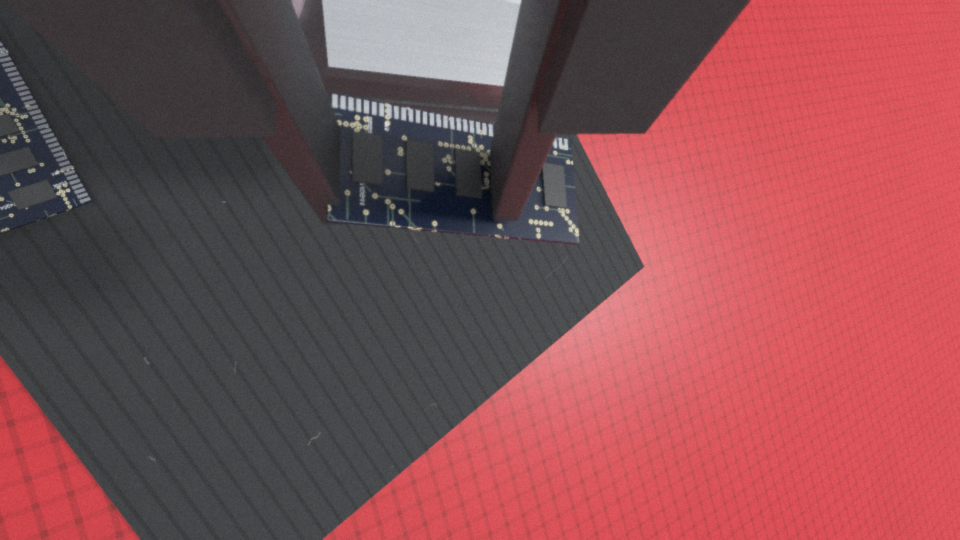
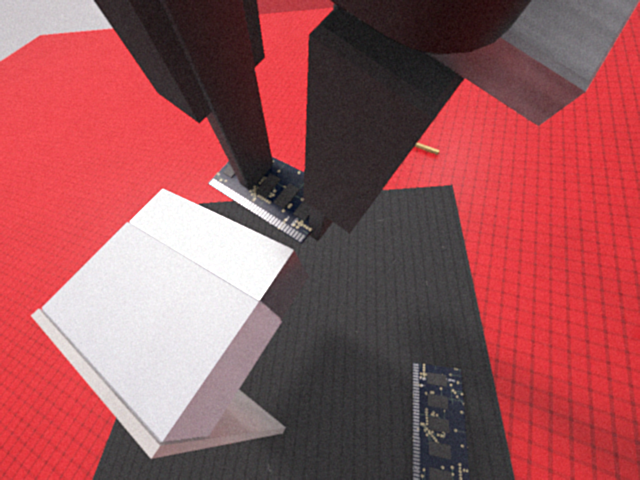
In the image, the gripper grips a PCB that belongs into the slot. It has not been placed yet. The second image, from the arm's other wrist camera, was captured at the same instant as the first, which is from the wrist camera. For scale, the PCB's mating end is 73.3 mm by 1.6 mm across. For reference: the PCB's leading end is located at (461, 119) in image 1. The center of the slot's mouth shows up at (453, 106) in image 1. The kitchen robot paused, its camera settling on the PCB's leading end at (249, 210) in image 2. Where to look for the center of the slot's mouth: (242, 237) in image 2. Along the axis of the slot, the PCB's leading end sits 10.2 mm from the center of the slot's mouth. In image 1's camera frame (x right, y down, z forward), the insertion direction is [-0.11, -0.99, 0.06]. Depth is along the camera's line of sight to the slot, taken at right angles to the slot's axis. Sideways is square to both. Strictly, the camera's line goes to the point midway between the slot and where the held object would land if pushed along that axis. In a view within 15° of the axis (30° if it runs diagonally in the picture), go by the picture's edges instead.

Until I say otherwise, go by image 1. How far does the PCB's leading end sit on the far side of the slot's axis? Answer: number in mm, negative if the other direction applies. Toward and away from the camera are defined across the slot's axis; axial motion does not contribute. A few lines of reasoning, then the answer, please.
Image 1: leading end at (461, 119), slot at (453, 106)
Image 2: leading end at (249, 210), slot at (242, 237)
Let g be the gap along the axis, d the offset away from image 1's camera, and s the offset to the right in image 1
s ≈ 1.9 mm
In image 1 it looks 3.6 mm out along the axis: 0.94 g + 0.34 d = 3.6
In image 2 it looks 13.5 mm out along the axis: 0.98 g - 0.21 d - 0.05 s = 13.5
Solving: g = 10.1 mm, d = -17.4 mm
Answer: -17.4
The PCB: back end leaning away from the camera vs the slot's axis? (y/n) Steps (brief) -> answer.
If it were straight, the PCB would be seen about 71° from end-on
It's seen about 62° from end-on
Its back end leans 71 - 62 = 9° towards the camera, so its leading end points away from the camera
Answer: No
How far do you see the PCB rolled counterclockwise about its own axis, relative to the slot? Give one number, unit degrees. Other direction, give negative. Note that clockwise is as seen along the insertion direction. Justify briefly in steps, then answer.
Across its leading end, its midline runs from (335, 94) to (565, 139)
Matched to the slot, that would run from (336, 92) to (563, 140)
So it's rolled about 2° counterclockwise
Answer: 2
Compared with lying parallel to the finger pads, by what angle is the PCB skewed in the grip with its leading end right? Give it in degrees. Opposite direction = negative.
0
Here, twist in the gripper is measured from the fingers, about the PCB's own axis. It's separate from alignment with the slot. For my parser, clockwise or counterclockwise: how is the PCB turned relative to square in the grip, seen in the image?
clockwise
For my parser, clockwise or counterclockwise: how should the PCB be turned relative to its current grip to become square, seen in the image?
counterclockwise
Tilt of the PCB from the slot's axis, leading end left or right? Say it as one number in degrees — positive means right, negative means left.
4
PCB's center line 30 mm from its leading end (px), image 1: (465, 221)
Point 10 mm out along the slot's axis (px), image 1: (457, 137)
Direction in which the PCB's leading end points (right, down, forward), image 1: [-0.04, -0.98, 0.21]
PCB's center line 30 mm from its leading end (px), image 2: (285, 169)
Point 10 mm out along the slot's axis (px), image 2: (253, 224)
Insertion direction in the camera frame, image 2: [-0.51, 0.78, -0.36]
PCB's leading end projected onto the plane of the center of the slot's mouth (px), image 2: (238, 225)
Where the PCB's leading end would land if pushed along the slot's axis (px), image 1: (457, 84)
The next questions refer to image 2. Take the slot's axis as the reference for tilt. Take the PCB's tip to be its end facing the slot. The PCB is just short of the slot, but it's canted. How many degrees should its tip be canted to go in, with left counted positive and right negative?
-2°
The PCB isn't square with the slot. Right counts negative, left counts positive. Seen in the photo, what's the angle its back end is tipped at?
-2°
